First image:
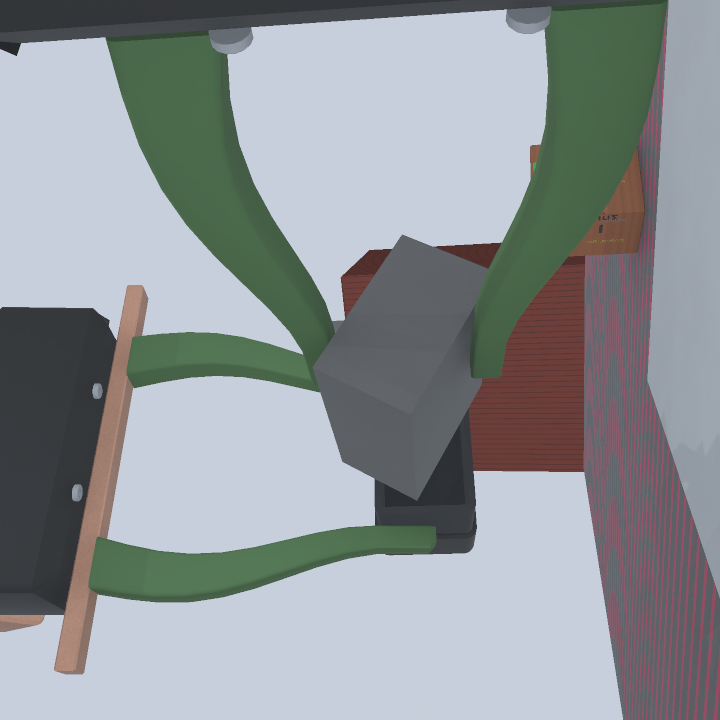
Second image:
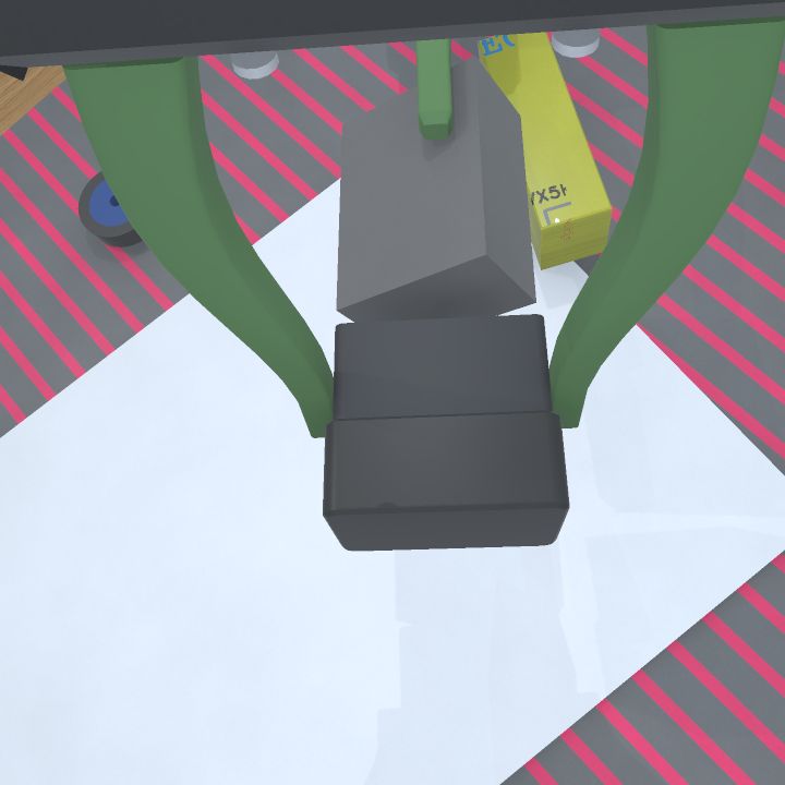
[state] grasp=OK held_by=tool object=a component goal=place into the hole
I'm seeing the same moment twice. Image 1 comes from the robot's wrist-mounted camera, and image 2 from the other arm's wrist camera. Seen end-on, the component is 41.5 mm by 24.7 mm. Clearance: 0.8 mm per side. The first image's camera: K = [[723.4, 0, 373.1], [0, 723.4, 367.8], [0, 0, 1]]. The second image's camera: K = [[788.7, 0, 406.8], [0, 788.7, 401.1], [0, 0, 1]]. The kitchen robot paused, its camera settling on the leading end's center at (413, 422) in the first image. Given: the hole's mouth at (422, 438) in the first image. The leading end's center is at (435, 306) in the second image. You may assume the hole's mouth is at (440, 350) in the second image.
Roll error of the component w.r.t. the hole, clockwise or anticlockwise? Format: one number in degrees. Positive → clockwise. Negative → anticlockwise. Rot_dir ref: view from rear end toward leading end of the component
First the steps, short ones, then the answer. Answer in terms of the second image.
Across its leading end, its midline runs from (366, 330) to (512, 279)
Matched to the hole, that would run from (350, 310) to (522, 302)
So it's rolled about 30° clockwise
So: 30
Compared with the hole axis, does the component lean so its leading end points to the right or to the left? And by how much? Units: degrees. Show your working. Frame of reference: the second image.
Leading end at (435, 306)
50 mm back along its center line: (431, 143)
If it were straight, that would be at (430, 144)
The difference has a component of 1.0 px to the right
At about 3.75 px/mm, that's 1.0 / 3.75 = 0.3 mm
Its rear end leans asin(0.3 / 50) = 0° that way
So: 0°
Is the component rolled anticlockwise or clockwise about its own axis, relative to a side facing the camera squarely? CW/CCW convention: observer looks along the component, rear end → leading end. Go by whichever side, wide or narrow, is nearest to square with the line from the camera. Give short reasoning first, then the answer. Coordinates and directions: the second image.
Across its leading end, its midline runs from (366, 330) to (512, 279)
Square to the camera, that would run from (349, 309) to (522, 304)
So it's rolled about 32° clockwise
So: clockwise
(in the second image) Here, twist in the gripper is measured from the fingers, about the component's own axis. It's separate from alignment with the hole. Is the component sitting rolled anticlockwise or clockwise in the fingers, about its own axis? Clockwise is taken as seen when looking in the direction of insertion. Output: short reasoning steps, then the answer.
Across its leading end, its midline runs from (366, 330) to (512, 279)
Square in the fingers, that would run from (350, 310) to (522, 302)
So it's rolled about 30° clockwise
So: clockwise
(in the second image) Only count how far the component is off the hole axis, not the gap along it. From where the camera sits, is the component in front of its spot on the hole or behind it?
in front
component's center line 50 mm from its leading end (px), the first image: (407, 336)
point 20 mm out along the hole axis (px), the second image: (438, 278)
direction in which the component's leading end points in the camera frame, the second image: [0.01, 0.92, -0.40]
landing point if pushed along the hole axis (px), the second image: (436, 345)
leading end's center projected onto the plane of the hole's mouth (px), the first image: (414, 436)
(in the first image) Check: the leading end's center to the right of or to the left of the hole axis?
left
